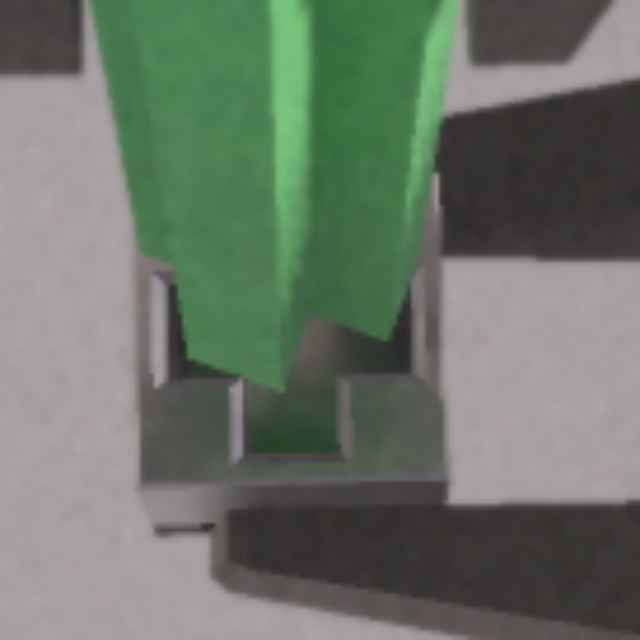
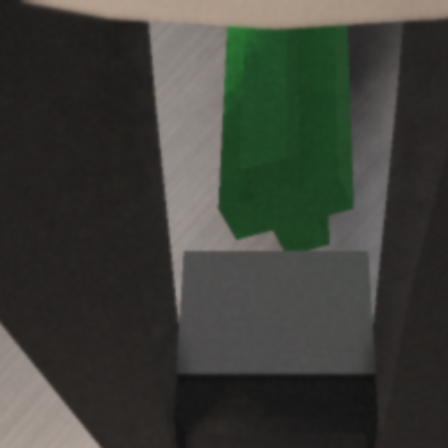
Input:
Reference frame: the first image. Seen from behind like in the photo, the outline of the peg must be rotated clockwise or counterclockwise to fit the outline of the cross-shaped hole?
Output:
counterclockwise

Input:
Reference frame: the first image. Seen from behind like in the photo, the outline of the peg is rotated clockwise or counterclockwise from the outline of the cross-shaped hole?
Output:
clockwise

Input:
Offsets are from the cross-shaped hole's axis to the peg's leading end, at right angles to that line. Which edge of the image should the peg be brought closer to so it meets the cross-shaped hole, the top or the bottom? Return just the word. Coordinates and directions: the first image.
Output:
bottom
